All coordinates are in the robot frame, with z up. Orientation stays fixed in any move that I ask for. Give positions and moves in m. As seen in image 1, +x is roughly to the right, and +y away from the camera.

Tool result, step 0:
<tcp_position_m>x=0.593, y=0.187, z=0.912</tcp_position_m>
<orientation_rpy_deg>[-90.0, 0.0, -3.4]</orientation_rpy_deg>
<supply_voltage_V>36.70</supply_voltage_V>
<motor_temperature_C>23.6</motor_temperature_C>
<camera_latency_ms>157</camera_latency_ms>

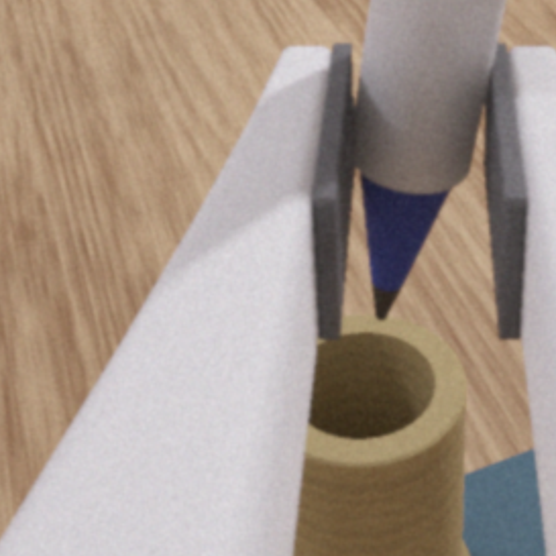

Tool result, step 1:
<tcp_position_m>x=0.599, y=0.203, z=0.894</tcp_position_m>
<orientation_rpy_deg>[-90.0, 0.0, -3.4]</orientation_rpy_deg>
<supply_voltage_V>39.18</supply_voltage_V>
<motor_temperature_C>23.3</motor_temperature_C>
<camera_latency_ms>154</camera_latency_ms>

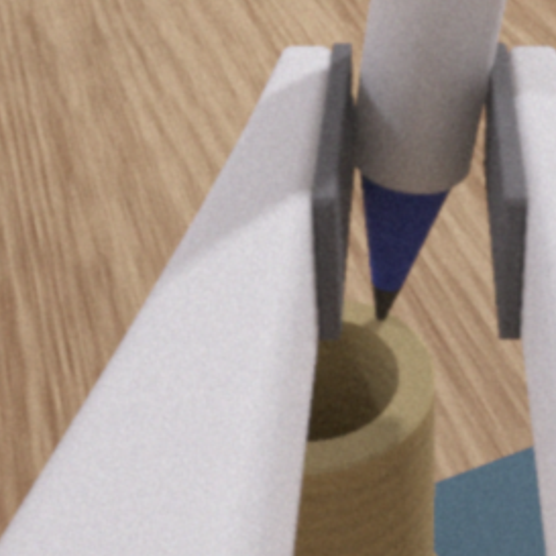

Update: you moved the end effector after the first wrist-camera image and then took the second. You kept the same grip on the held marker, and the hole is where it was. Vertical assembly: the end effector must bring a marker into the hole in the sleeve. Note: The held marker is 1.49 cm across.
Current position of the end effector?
x=0.599, y=0.203, z=0.894
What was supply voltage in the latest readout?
39.18 V
